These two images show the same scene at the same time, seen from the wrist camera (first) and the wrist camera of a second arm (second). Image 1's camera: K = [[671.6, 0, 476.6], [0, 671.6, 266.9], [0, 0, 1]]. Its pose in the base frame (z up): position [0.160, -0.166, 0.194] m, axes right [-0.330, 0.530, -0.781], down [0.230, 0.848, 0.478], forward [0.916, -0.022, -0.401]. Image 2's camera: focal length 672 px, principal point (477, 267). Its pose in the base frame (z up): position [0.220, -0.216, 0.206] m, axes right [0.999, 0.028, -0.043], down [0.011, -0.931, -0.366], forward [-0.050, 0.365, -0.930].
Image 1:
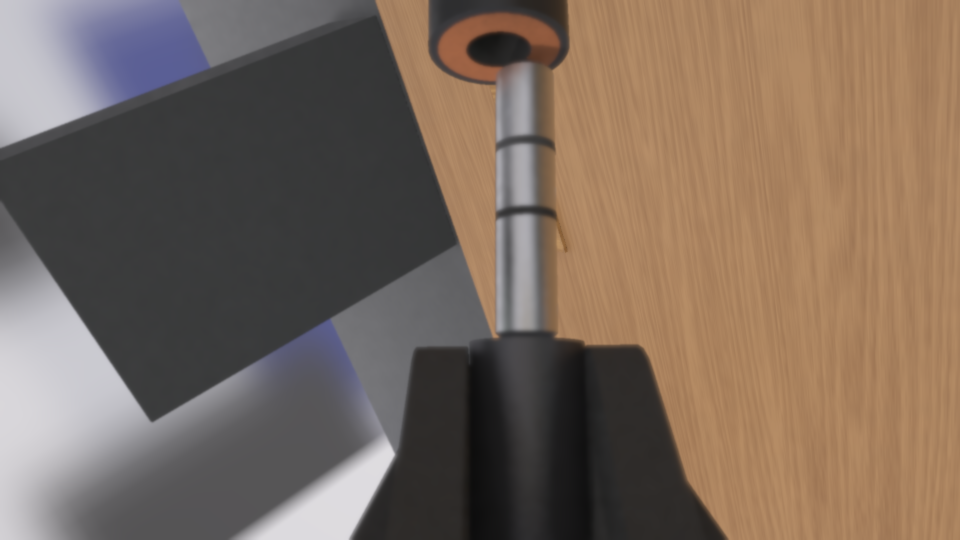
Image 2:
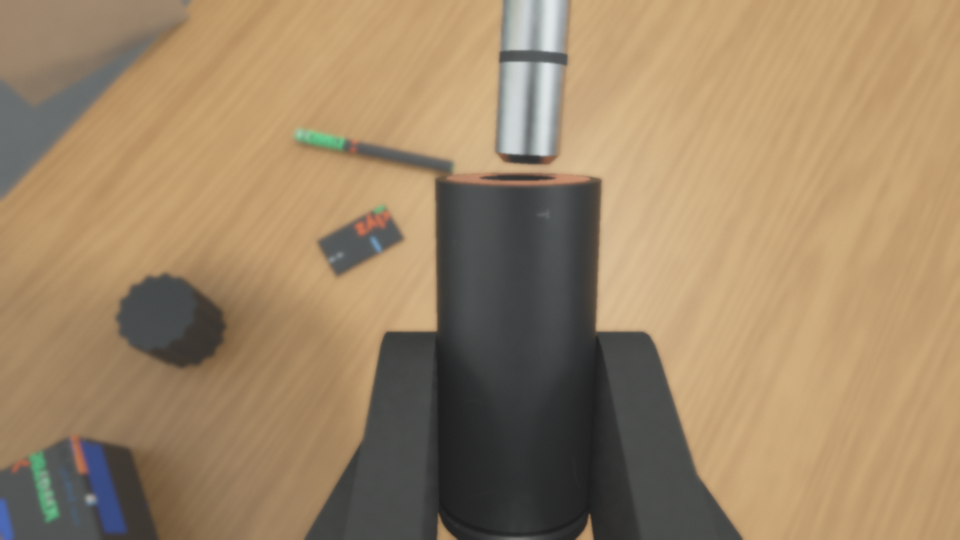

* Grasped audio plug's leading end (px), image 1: (524, 68)
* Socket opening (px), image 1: (498, 49)
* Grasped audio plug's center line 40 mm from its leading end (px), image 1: (527, 444)
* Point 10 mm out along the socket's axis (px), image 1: (500, 135)
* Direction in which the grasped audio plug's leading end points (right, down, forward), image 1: [0.01, -0.98, 0.20]
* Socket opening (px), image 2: (517, 178)
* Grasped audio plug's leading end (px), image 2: (526, 163)
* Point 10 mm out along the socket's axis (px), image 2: (519, 63)
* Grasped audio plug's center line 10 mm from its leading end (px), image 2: (533, 53)
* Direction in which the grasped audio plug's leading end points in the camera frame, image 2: [-0.05, 0.98, 0.21]
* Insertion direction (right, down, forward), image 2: [0.00, 0.98, 0.21]
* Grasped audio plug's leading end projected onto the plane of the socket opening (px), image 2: (526, 175)
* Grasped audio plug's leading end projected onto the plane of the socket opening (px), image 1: (524, 59)

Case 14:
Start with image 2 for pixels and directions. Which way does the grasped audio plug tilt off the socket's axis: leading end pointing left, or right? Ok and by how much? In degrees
Left, 3°

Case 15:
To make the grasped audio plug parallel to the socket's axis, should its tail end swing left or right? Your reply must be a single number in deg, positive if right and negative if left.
-3

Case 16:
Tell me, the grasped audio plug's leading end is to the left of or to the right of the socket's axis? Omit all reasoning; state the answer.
Right

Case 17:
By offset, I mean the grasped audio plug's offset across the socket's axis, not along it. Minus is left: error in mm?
1 mm

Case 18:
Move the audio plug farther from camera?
No

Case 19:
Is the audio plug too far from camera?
Yes

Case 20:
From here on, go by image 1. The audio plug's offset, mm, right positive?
3 mm

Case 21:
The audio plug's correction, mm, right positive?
-3 mm

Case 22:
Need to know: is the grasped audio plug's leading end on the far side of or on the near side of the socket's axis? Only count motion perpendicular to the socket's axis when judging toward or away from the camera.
Far side

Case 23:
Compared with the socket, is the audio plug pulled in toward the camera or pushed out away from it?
Pushed out
